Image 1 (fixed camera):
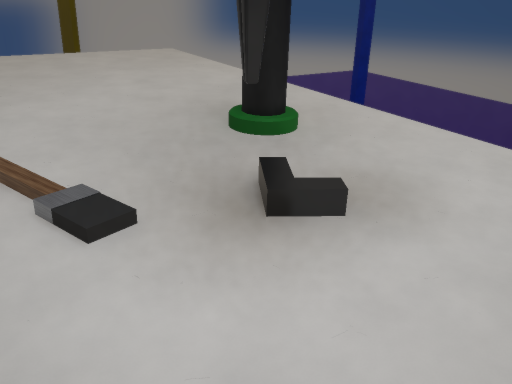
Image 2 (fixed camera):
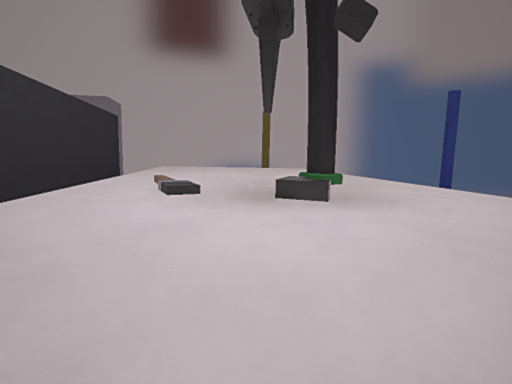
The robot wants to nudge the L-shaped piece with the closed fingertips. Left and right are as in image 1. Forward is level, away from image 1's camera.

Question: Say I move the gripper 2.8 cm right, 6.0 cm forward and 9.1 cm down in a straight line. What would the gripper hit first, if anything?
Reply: The L-shaped piece
